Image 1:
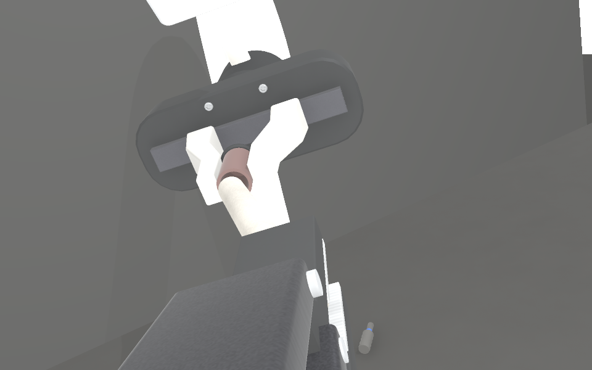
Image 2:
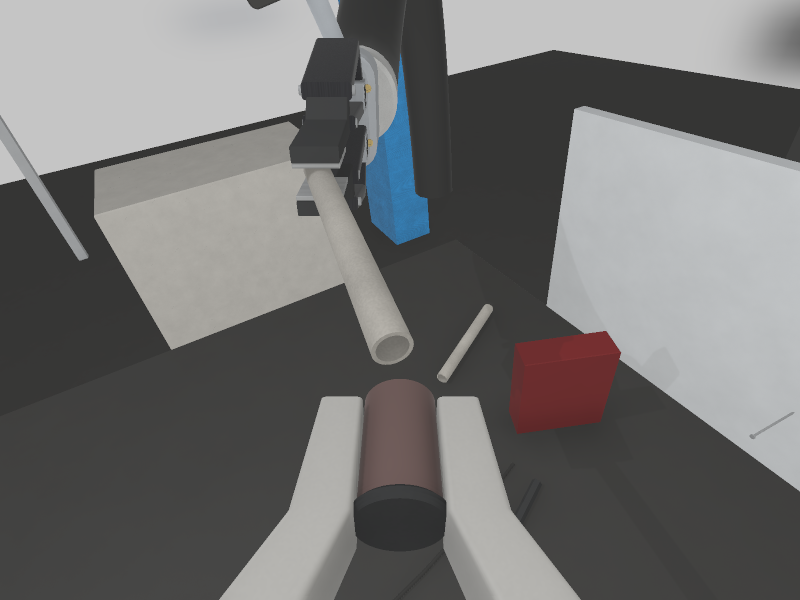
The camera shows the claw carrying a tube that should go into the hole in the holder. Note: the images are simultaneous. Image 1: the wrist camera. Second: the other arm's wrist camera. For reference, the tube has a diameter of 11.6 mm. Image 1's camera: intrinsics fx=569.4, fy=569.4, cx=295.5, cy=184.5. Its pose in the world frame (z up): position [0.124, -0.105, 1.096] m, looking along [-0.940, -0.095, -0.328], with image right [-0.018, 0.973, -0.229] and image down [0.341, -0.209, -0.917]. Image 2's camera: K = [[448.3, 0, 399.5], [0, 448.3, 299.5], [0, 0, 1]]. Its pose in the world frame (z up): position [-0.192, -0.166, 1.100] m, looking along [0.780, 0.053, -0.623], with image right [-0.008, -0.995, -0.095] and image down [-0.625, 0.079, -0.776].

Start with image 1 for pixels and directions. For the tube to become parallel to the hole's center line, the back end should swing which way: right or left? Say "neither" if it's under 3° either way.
left
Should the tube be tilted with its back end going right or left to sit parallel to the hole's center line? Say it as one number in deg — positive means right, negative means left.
-12
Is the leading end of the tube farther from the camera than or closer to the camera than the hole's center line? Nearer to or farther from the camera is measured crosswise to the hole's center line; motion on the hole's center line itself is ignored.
closer
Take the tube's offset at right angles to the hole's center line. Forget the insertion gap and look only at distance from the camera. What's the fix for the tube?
Move it away from the camera.
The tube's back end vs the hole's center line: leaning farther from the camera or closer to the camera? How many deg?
closer, 14°
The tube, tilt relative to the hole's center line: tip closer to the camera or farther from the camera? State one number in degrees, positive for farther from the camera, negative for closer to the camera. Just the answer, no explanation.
14
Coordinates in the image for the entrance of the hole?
(234, 184)
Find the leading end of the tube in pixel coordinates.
(231, 189)
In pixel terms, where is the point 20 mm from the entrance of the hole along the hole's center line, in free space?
(229, 203)
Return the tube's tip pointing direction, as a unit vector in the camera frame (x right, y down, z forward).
[-0.26, -0.22, 0.94]
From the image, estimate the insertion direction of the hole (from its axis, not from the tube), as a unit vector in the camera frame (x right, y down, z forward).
[0.00, -0.41, 0.91]
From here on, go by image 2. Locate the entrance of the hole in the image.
(399, 404)
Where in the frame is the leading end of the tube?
(392, 348)
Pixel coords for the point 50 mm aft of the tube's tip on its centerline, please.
(349, 248)
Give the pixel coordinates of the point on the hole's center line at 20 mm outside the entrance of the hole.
(399, 349)
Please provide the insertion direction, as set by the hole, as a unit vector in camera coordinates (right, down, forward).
[0.00, 0.56, -0.83]
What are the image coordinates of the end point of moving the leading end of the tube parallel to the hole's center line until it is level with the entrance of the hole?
(391, 391)
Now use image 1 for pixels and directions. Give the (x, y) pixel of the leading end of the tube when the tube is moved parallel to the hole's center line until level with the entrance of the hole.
(234, 175)
